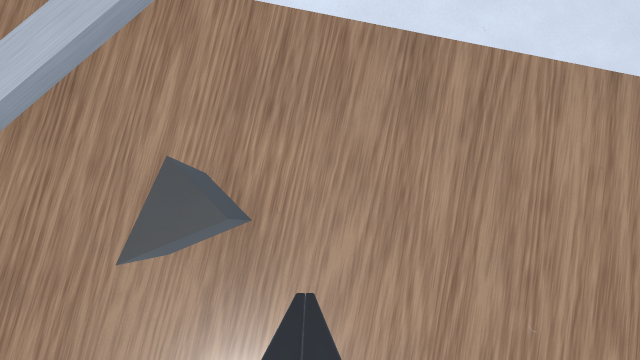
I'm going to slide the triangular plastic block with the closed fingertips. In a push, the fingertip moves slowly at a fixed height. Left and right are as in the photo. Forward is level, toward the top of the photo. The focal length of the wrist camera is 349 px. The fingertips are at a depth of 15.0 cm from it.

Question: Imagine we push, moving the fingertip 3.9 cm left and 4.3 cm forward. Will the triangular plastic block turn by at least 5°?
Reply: Yes
